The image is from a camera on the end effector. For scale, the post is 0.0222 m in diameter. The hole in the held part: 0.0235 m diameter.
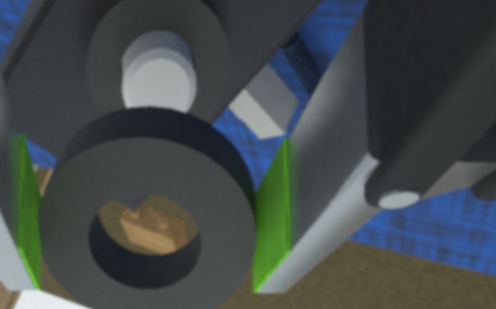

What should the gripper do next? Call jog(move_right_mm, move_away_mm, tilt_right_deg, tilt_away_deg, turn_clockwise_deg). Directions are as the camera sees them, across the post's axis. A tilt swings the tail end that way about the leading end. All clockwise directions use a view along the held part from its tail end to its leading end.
jog(4.8, 4.7, 8, 1, 0)
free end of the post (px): [159, 91]
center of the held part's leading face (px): [150, 210]
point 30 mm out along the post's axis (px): [164, 140]
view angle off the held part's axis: 33 deg
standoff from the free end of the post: 69.9 mm
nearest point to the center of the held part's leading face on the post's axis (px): [173, 226]
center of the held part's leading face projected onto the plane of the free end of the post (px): [142, 77]
